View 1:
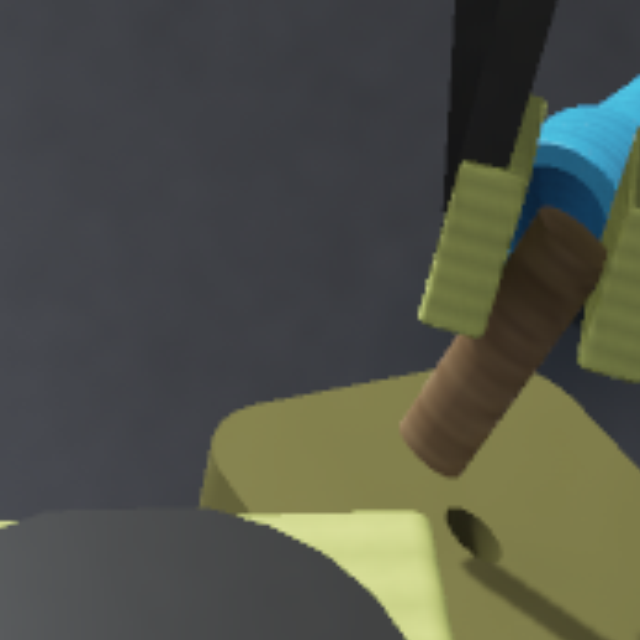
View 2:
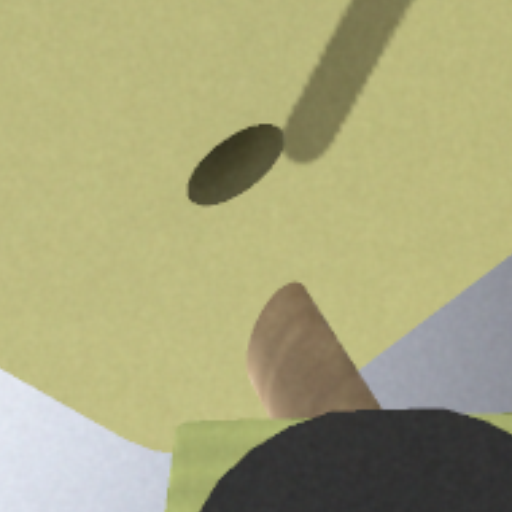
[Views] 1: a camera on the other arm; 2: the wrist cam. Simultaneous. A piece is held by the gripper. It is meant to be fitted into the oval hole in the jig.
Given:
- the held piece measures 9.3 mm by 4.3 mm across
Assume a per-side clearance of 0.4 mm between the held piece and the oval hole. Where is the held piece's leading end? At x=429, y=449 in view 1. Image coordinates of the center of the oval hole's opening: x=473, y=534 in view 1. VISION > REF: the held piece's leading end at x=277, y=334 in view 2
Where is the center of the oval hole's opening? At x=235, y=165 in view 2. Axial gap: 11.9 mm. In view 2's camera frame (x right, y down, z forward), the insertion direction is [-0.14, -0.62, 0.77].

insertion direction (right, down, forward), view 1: [-0.12, 0.79, 0.59]
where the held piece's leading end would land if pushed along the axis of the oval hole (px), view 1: x=408, y=526

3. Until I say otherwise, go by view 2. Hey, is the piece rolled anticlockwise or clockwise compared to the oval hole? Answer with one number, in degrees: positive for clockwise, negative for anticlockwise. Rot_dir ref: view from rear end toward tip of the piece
-23.1

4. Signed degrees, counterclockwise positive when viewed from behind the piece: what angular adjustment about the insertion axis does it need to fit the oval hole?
-23.1
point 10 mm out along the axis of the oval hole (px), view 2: x=243, y=245

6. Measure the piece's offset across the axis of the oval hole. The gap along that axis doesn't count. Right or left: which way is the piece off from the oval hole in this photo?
It's off to the right.

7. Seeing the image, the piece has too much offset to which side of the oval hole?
The right
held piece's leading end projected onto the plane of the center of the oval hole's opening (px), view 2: x=265, y=236

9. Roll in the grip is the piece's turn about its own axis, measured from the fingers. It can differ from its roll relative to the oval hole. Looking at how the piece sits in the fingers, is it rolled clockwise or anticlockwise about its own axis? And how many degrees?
clockwise, 26.9°

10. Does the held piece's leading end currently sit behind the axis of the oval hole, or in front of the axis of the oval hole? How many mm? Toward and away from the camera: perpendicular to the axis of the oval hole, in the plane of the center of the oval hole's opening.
behind, 8 mm
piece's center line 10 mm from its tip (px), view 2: x=316, y=402
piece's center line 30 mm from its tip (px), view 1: x=538, y=291
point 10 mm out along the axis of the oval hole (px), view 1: x=493, y=471

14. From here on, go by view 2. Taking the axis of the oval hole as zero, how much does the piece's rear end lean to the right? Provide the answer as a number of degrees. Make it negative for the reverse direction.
+12.2

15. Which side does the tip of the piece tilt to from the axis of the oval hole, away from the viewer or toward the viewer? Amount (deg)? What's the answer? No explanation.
away, 12.2°
